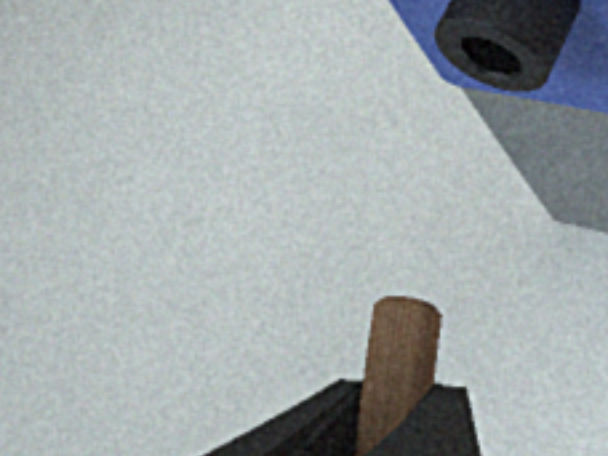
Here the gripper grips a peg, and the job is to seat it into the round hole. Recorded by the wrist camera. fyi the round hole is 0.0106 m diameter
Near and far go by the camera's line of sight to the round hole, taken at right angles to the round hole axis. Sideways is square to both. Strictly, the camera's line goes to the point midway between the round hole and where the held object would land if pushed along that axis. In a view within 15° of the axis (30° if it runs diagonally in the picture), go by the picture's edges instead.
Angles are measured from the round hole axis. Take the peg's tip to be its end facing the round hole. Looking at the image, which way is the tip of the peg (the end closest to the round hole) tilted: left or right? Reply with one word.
left
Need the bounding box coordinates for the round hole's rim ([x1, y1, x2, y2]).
[459, 38, 519, 77]
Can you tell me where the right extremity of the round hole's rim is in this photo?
[518, 72]
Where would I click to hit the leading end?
[408, 304]
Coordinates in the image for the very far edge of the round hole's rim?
[483, 71]
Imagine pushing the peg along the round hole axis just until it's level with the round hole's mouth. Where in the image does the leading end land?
[507, 68]
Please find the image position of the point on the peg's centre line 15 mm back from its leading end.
[395, 409]
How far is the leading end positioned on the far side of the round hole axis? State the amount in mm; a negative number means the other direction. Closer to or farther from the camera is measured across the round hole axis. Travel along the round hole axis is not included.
0
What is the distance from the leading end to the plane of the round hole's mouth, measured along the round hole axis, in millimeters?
40 mm
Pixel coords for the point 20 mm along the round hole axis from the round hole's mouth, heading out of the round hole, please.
[437, 170]
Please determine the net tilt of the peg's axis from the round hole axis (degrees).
14 deg
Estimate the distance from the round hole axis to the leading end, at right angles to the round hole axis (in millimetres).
3 mm
